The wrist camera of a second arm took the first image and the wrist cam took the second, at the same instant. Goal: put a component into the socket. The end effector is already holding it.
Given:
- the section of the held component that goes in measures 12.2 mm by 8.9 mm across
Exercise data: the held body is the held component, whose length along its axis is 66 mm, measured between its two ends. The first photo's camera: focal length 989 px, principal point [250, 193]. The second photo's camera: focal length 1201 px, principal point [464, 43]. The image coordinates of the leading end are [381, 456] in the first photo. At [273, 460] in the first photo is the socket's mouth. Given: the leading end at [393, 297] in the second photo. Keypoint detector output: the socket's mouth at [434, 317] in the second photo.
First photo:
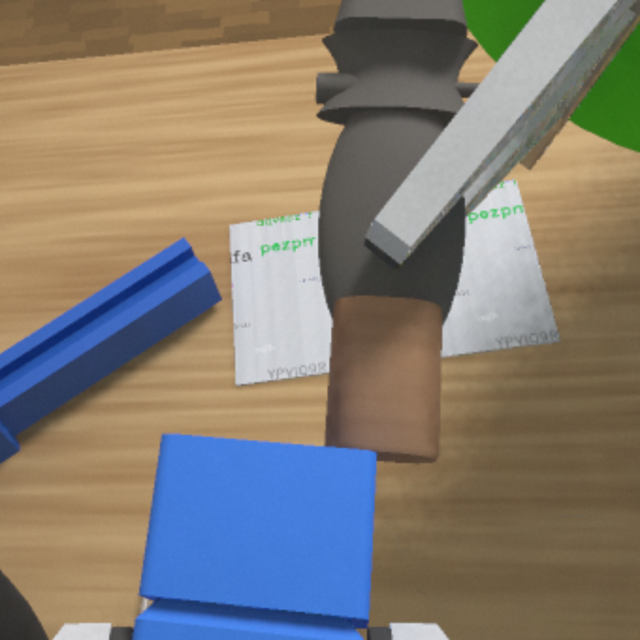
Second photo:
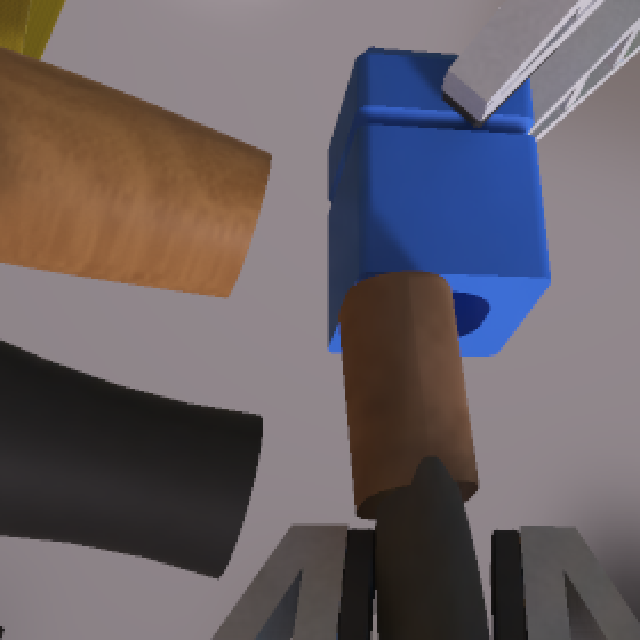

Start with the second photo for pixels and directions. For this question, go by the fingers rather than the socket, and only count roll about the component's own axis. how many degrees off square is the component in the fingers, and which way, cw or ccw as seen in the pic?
12° cw

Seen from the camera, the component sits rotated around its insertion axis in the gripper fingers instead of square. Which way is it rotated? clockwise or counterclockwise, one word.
clockwise

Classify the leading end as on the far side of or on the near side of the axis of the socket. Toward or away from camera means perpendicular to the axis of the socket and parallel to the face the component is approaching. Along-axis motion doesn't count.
Near side

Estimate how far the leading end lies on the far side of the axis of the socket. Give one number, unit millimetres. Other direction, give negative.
-11.8

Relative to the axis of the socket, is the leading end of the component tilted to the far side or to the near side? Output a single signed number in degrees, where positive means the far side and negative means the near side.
-1

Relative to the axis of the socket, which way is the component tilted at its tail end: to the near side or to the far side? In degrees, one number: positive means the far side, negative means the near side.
+1

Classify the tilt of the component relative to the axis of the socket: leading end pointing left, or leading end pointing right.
Left
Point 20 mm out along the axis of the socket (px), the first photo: [290, 276]
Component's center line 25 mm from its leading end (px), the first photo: [390, 234]
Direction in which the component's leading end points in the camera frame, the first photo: [-0.09, 0.93, -0.36]
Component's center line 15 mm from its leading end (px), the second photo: [414, 483]
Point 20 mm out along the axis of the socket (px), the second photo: [445, 546]
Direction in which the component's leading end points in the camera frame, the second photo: [-0.14, -0.84, 0.53]
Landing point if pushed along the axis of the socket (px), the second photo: [392, 269]
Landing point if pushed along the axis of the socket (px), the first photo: [379, 480]

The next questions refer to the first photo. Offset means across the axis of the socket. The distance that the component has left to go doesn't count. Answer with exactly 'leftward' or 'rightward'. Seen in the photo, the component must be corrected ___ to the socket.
leftward

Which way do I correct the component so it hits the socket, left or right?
left

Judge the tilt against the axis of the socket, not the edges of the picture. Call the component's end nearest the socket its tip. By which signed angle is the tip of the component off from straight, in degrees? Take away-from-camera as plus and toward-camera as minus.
+5°
